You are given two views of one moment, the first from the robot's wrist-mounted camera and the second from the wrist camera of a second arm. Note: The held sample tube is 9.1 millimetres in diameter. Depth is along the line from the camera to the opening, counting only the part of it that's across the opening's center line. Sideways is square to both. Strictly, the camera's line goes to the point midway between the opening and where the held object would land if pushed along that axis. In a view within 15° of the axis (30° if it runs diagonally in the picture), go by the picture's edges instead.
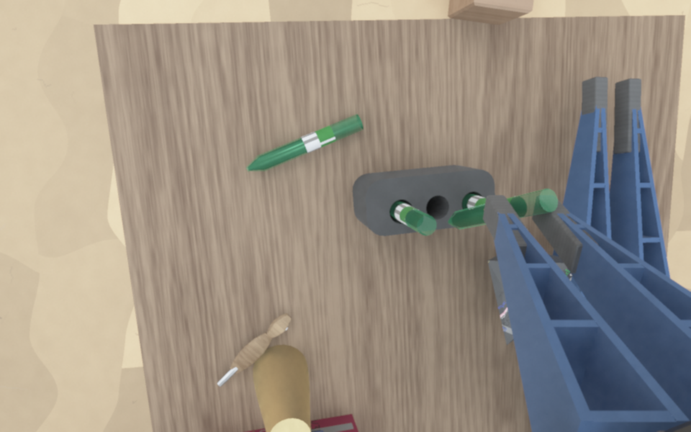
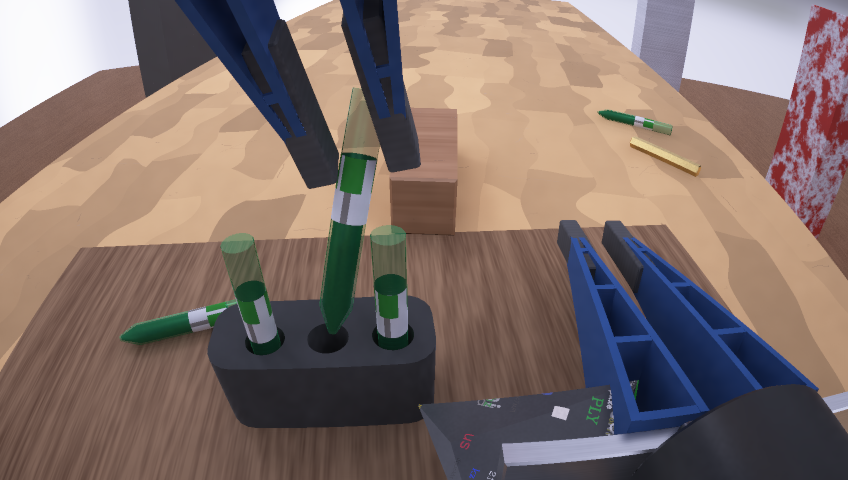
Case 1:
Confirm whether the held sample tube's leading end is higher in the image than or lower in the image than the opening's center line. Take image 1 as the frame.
lower

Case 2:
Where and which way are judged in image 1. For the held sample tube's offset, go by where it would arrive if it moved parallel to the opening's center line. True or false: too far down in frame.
True

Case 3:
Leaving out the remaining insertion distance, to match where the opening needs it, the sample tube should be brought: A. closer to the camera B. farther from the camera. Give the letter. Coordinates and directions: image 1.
A

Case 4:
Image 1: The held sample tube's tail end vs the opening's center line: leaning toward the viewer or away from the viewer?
away

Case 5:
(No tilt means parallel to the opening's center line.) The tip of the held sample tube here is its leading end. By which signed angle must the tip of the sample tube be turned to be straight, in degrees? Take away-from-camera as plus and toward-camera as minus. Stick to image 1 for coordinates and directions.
+3.2°

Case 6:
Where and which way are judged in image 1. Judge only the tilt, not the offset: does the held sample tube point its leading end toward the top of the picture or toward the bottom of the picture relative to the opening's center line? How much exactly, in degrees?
20.8 degrees down
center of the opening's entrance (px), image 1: [437, 207]
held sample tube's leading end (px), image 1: [449, 222]
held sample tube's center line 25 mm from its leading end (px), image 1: [481, 215]
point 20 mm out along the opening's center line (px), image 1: [453, 214]
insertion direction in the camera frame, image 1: [-0.20, -0.18, 0.96]
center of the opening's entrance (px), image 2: [327, 337]
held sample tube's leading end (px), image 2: [332, 332]
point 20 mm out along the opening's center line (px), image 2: [318, 287]
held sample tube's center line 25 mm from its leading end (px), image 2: [344, 248]
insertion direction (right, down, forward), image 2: [-0.01, 0.82, 0.58]
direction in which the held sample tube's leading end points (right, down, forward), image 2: [-0.19, 0.94, 0.29]
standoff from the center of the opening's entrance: 8.8 mm
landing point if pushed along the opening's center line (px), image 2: [336, 353]
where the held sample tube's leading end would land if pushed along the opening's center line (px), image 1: [443, 218]

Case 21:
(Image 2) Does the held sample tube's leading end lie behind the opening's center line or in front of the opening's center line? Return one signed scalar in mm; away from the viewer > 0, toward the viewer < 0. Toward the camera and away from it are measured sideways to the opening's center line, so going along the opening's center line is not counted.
-6.8
